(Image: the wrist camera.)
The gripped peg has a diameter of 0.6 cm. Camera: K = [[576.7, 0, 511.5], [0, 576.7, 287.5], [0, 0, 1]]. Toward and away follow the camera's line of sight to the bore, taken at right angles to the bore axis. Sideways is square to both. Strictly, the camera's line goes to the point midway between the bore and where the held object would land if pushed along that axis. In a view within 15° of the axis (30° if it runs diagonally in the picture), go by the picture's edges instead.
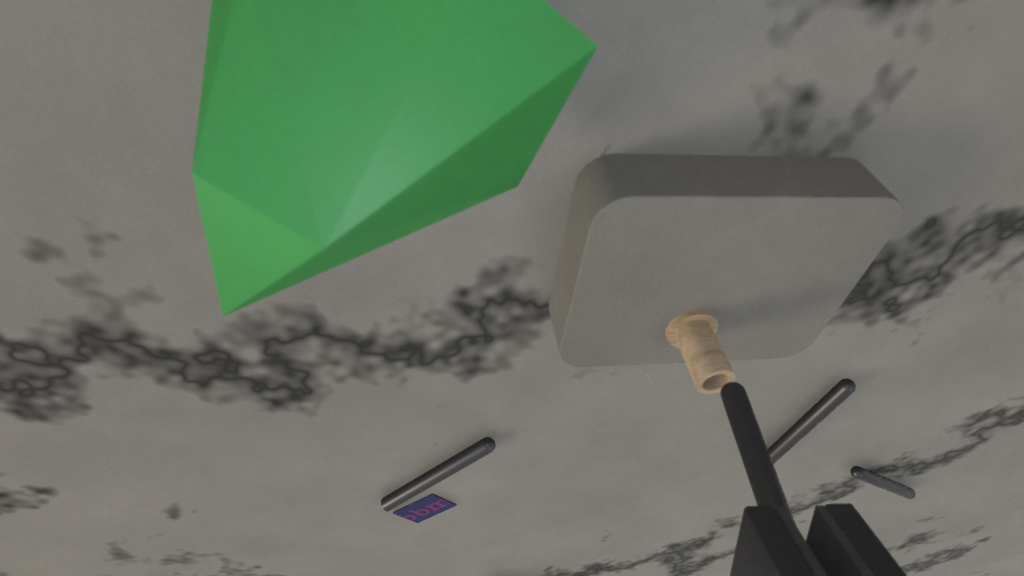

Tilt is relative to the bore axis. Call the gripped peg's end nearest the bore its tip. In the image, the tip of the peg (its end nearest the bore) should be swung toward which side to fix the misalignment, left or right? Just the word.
left

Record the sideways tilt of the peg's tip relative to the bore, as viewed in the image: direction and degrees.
Right, 5°

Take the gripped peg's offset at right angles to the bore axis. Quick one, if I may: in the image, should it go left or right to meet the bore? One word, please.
left
